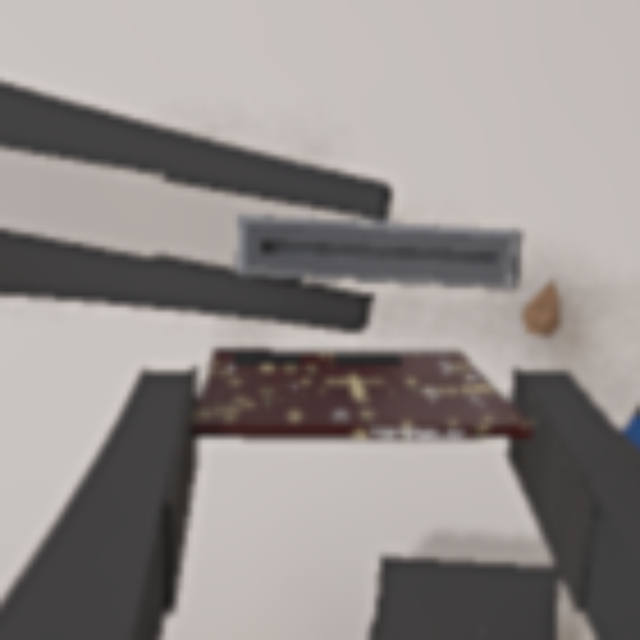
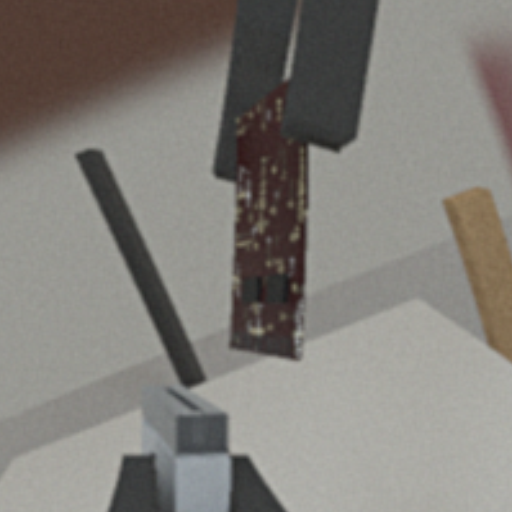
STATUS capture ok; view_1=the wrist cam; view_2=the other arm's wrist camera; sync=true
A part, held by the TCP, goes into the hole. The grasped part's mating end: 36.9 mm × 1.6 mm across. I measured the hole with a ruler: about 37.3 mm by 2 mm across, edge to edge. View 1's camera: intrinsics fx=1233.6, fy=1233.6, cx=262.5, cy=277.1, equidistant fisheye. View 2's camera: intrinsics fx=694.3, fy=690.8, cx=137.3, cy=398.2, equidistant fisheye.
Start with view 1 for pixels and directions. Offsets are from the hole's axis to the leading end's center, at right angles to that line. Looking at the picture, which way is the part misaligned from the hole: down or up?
Down
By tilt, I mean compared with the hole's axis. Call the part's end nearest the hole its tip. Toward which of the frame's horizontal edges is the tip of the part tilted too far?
Toward the top edge
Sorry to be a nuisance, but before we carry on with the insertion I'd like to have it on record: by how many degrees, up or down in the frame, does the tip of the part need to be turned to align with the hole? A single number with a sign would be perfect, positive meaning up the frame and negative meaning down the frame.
-3°
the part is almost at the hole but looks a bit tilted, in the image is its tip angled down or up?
its tip is angled up.
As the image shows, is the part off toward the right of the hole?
No
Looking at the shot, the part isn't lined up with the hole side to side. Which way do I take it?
Right
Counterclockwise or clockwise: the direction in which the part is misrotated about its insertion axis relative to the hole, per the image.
counterclockwise
